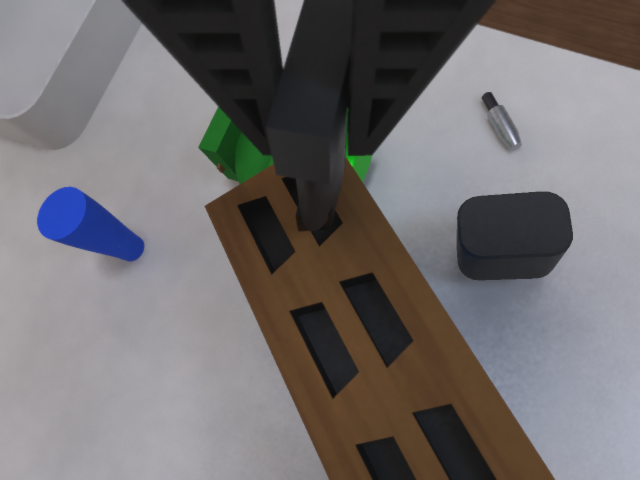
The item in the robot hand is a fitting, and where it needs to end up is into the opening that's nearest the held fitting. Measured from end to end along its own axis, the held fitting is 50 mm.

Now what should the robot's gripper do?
Swing the fitting's top 13.0° to the left and 2.3° toward the bottom of the picture, pivoting on its tip. Turn it 39.2° anticlockwise, as seen from its top. Shift the fitting 3.3 mm to the left and 1.0 mm toward the bottom of the picture. Then slide it straight in.

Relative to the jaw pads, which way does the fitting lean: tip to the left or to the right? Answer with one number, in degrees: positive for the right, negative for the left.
0.0
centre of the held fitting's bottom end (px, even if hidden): [323, 195]
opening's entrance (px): [312, 203]
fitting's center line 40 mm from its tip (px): [319, 95]
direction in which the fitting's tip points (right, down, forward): [0.02, 0.37, 0.93]
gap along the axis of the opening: 1.7 mm
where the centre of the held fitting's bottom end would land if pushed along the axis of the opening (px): [324, 198]
